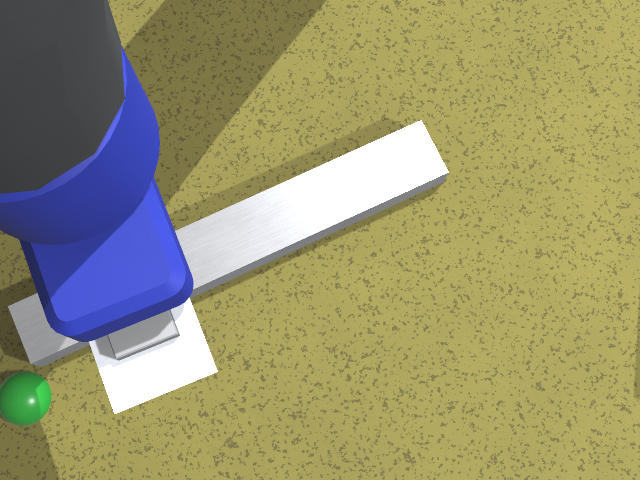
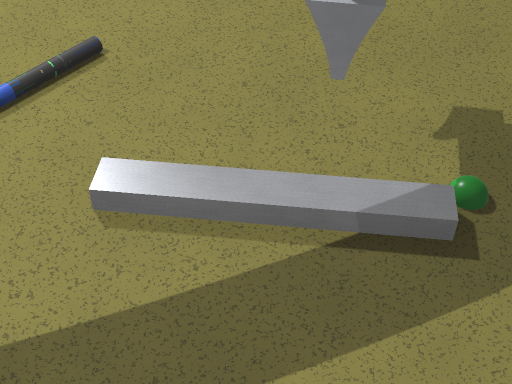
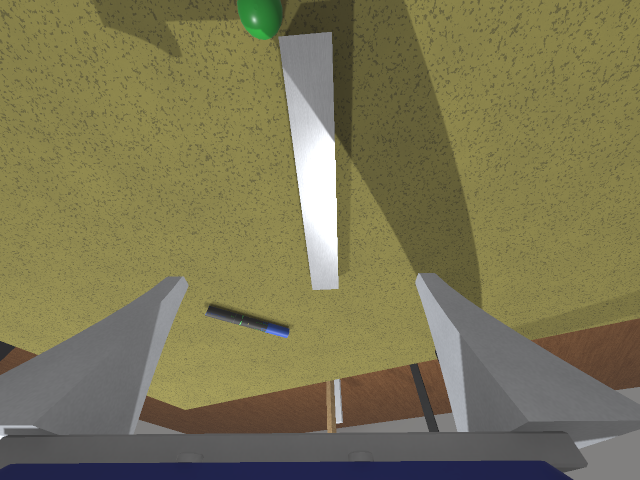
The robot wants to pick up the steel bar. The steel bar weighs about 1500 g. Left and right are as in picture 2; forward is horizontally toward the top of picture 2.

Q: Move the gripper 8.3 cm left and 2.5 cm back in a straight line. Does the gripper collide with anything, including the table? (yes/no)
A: no
